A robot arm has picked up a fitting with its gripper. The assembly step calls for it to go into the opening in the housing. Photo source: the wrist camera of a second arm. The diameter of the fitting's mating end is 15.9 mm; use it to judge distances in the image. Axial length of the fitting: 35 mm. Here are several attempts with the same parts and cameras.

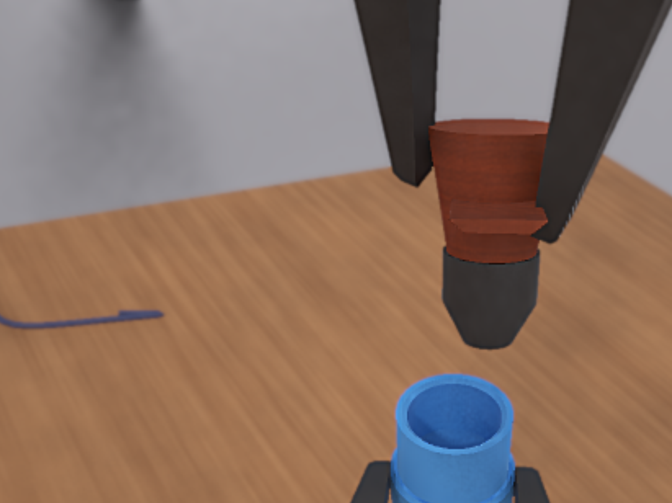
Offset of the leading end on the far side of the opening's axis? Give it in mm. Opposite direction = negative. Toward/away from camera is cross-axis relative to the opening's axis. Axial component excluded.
1
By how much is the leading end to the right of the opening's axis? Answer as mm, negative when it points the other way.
5

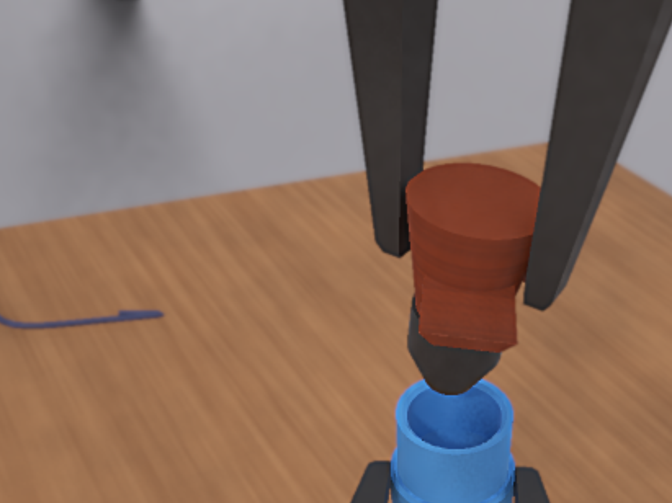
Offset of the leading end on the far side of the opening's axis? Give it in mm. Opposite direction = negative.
-2
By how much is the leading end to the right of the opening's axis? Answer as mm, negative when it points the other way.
-1

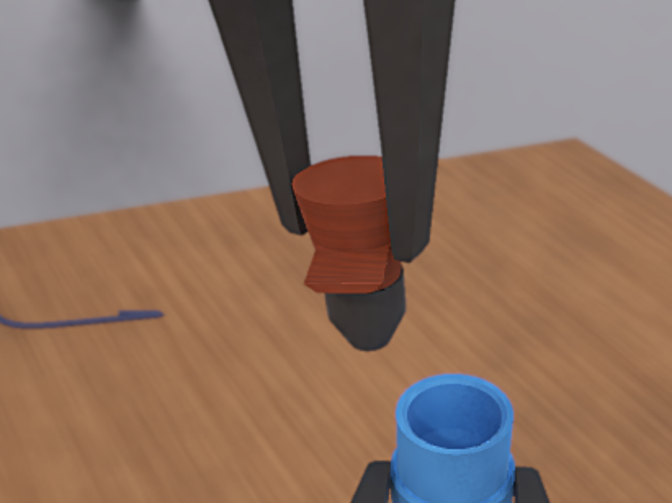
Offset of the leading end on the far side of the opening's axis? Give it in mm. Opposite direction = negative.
22
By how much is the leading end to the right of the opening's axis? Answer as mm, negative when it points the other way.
-16

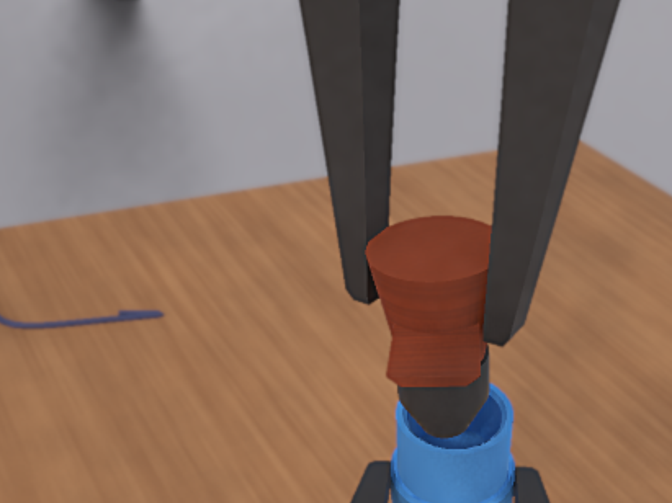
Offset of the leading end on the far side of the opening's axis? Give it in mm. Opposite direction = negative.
-4
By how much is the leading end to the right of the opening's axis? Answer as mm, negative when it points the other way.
-2

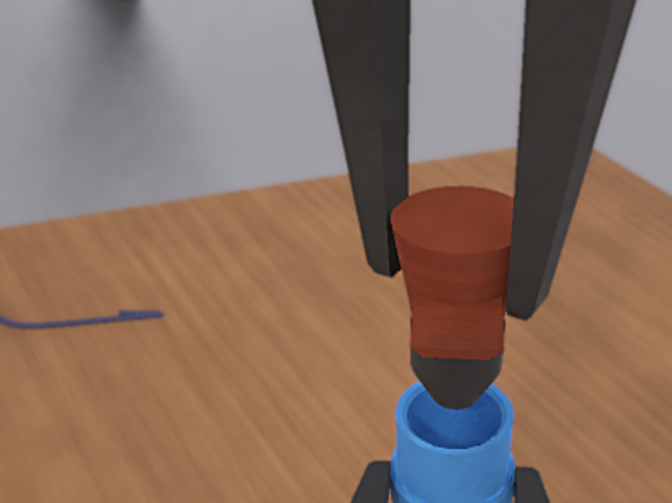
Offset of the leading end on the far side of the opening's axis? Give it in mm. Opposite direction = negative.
0
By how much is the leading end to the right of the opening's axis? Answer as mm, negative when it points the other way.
0

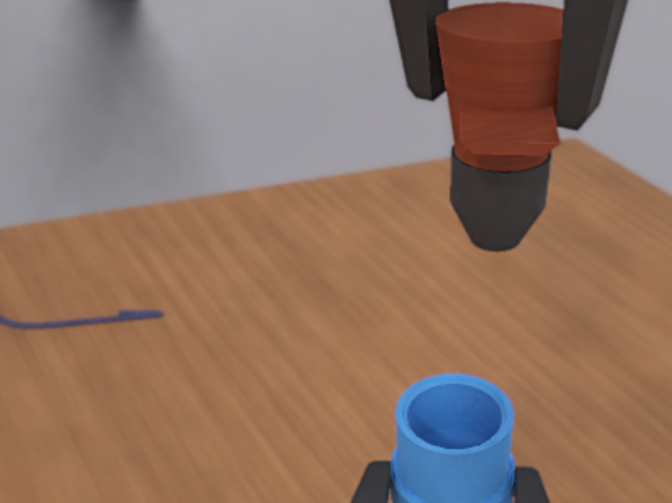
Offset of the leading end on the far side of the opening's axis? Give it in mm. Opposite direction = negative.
12
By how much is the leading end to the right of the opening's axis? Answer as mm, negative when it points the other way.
6
